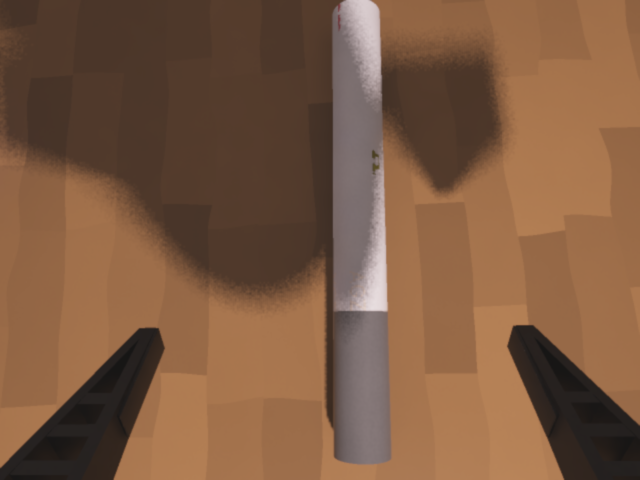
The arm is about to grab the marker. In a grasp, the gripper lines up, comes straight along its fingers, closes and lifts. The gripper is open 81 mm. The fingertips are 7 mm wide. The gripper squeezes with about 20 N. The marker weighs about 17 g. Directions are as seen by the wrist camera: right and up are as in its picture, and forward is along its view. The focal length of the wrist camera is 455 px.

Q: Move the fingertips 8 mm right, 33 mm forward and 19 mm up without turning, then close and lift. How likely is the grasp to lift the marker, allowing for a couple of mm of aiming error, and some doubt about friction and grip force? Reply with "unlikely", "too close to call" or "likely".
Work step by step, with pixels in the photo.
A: Open fingertips: (225, 252) and (491, 249)
Their height above the table: 8 mm
Way in: clear.
The fingers overlap it by 14 mm from their tips.
Width at the pads: 15 mm
Once gripped, the pads press on it head-on.
Weight: about 17 g
Center of mass: (358, 215)
The pads can hold that.
Answer: likely
